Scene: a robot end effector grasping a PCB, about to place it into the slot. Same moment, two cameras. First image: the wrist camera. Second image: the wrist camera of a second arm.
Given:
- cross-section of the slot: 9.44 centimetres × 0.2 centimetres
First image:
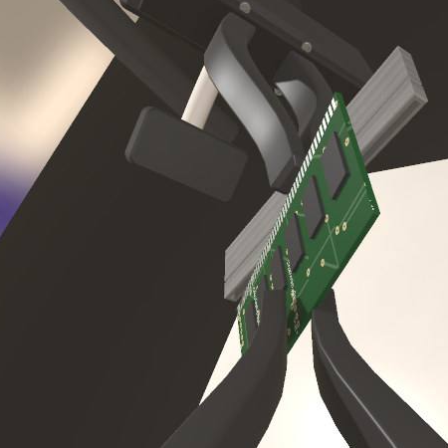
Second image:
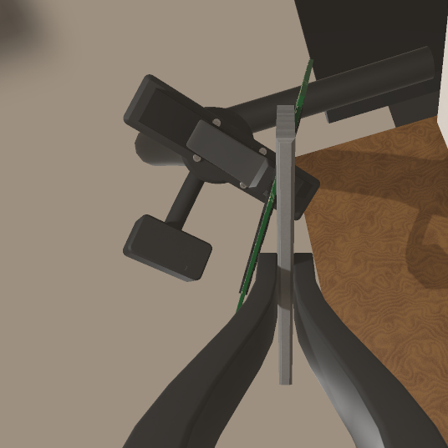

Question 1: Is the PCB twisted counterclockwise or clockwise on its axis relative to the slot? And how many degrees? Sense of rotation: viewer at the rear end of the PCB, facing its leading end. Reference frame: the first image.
Counterclockwise, 15°
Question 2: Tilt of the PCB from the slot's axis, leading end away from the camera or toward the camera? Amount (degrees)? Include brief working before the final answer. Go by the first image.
If it were straight, the PCB would be seen about 45° from end-on
It's seen about 49° from end-on
Its rear end leans 49 - 45 = 4° away from the camera, so its leading end points toward the camera
Final answer: Toward, 4°
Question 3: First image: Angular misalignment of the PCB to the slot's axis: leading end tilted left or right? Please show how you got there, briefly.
Leading end at (277,223)
30 mm back along its center line: (292,306)
If it were straight, that would be at (282,303)
The difference has a component of 9.7 px right
At about 3.73 px/mm, that's 9.7 / 3.73 = 2.6 mm
Its rear end leans asin(2.6 / 30) = 5° that way, so its leading end points left
Final answer: Left
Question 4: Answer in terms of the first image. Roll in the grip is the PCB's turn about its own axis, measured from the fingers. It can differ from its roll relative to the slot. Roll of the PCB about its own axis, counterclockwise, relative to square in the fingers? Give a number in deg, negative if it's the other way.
-21
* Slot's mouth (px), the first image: (308,217)
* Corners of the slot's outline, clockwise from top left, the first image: (409,105), (414,109), (237,296), (232,295)
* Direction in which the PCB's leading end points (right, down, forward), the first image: [-0.16, -0.81, 0.57]
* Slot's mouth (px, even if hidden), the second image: (285,242)
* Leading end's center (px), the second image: (263,227)
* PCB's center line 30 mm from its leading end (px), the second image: (274,184)
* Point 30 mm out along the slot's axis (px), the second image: (285,198)
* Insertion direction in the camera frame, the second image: [0.00, 0.61, -0.80]
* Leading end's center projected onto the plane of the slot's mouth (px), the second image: (263,229)
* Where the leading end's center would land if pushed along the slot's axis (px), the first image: (277,219)
